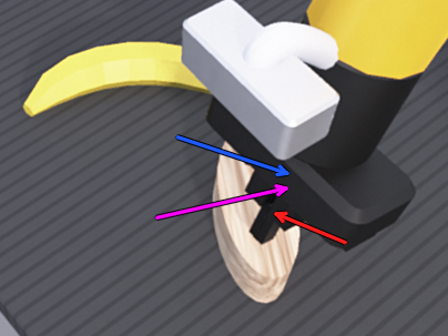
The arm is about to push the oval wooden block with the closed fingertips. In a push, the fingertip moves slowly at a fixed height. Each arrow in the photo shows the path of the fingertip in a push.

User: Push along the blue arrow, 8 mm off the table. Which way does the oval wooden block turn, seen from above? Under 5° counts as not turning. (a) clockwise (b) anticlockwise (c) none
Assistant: a
